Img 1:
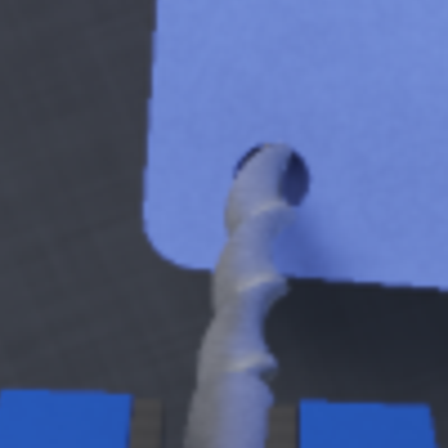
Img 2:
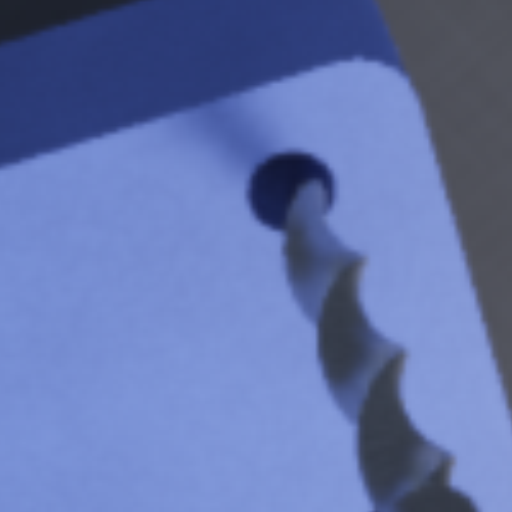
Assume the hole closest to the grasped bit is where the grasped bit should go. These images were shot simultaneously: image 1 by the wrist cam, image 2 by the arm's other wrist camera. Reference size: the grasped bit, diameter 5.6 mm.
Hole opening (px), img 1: (272, 179)
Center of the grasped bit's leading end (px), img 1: (267, 169)
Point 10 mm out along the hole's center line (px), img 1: (270, 224)
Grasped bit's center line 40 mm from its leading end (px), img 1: (236, 383)
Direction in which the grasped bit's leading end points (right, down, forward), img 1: [0.02, -0.38, 0.92]
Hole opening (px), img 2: (291, 192)
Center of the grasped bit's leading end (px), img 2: (306, 215)
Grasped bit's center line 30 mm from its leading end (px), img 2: (386, 415)
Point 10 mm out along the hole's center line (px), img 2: (311, 254)
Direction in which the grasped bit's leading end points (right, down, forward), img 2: [-0.12, -0.39, 0.91]
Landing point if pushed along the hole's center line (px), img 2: (303, 206)
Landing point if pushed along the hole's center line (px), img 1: (267, 163)
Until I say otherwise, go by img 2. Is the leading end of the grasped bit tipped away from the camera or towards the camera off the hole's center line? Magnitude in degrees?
Away, 0.8°
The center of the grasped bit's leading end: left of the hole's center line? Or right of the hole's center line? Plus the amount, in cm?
Right, 0.05 cm
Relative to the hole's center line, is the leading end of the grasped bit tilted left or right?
Left
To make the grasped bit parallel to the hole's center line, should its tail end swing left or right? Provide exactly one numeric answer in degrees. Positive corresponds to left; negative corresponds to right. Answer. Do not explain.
1.9
